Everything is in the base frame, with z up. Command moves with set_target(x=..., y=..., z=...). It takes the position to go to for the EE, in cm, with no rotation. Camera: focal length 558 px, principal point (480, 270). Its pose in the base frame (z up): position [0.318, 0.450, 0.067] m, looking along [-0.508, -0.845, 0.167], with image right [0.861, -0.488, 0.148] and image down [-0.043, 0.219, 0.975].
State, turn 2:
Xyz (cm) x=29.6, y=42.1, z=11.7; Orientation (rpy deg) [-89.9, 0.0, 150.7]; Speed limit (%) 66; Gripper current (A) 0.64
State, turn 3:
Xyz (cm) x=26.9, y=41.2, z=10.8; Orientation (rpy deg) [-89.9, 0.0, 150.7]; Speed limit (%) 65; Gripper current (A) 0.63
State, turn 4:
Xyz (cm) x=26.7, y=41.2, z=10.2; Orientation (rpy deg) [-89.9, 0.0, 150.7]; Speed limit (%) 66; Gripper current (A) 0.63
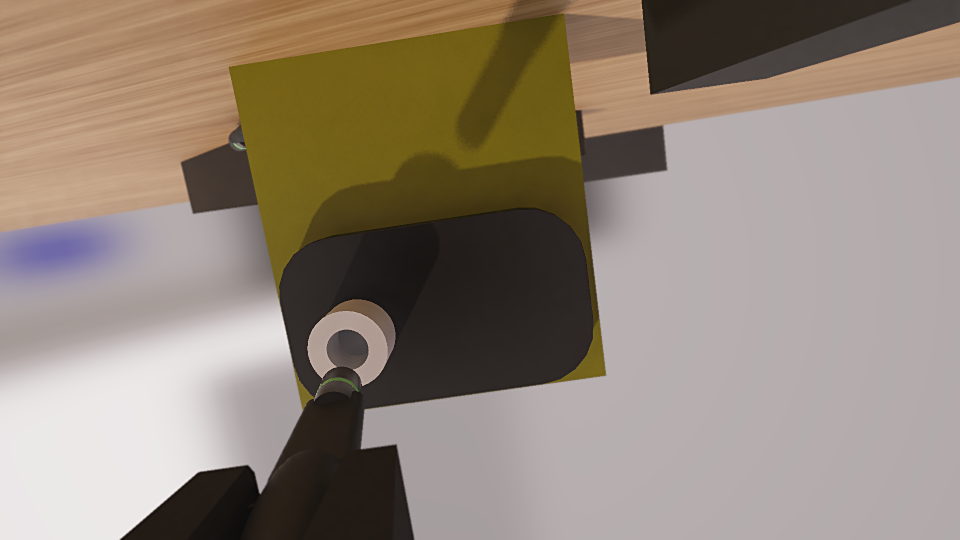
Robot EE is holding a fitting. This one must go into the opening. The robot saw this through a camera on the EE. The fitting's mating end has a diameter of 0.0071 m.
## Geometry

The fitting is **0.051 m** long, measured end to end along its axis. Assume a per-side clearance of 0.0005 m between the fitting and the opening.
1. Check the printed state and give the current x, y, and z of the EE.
x=26.7, y=41.2, z=10.2
